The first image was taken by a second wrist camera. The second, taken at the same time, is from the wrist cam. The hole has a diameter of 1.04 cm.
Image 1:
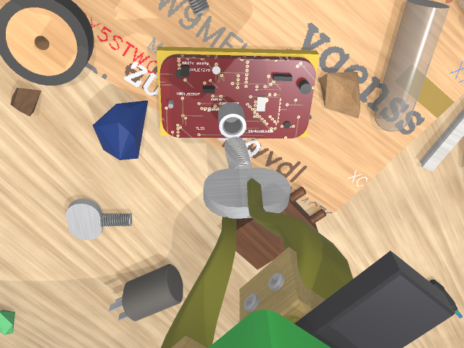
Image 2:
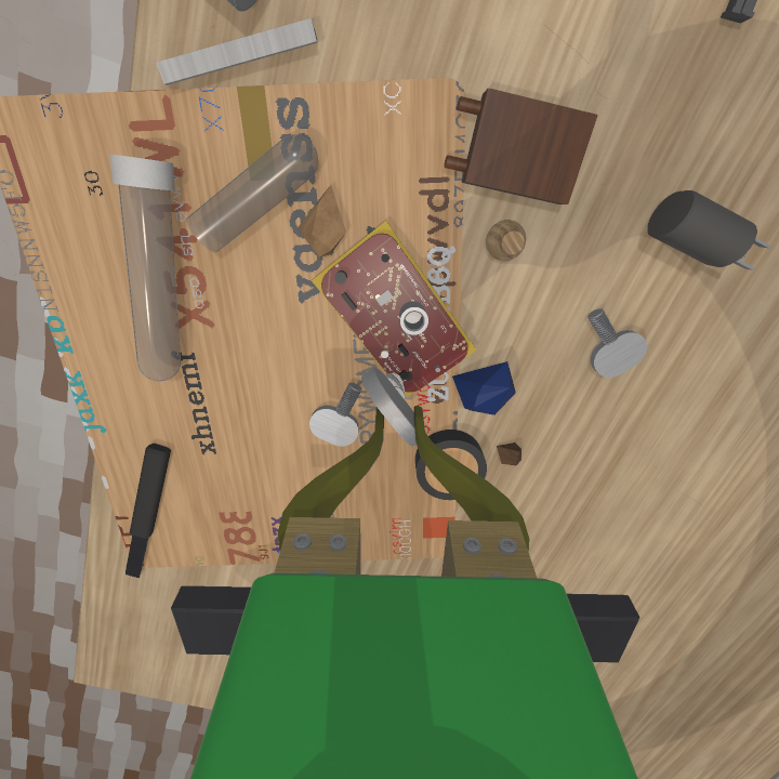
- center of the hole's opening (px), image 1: [232, 126]
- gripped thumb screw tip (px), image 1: [234, 145]
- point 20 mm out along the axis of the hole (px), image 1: [235, 142]
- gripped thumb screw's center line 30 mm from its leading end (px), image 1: [245, 186]
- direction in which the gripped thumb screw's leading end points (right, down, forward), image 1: [-0.14, -0.61, 0.78]
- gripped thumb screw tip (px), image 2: [392, 382]
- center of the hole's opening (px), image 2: [414, 321]
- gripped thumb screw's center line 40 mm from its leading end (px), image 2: [395, 412]
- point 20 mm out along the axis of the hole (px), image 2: [416, 330]
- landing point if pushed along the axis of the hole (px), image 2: [390, 345]
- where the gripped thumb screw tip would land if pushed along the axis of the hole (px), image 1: [227, 95]

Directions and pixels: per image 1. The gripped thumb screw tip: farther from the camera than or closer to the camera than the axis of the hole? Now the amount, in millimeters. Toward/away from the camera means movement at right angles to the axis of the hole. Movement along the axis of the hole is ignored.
closer, 19.7 mm

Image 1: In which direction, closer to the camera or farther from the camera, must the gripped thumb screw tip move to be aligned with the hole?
farther

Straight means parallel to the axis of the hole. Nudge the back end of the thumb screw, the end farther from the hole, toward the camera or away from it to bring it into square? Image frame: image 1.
Toward the camera

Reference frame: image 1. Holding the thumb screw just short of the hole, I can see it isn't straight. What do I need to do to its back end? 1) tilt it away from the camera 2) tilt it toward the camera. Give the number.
2

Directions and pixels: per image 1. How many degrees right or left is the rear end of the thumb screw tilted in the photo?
3.6° right.
